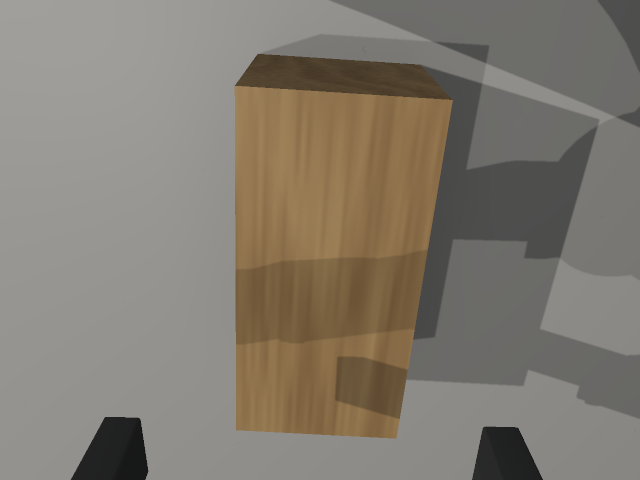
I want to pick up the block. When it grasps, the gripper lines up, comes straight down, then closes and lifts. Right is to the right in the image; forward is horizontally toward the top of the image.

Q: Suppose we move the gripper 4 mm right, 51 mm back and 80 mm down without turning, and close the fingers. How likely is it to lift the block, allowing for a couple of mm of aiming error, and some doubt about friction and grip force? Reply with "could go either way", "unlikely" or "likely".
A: could go either way

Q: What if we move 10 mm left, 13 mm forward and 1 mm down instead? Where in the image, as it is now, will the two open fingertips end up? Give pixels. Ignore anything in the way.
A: (97, 401) and (441, 409)

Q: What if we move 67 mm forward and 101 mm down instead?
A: (201, 81) and (430, 88)

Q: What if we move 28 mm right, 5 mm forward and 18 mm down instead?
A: (266, 379) and (568, 387)

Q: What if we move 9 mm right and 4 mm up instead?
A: (177, 458) and (518, 466)
